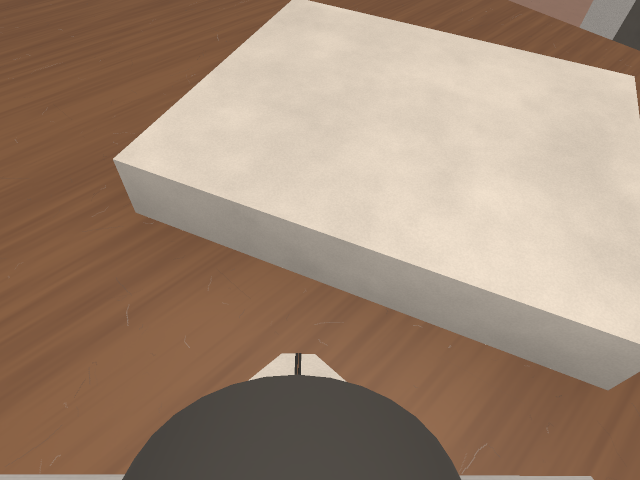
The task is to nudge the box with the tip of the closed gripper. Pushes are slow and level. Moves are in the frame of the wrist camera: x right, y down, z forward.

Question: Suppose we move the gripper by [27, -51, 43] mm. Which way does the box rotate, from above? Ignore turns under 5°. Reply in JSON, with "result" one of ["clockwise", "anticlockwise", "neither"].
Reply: {"result": "neither"}

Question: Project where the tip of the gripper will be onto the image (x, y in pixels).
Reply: [364, 218]

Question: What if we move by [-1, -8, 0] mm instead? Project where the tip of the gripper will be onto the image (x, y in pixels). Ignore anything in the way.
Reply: [295, 340]

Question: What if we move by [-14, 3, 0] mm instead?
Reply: [257, 373]
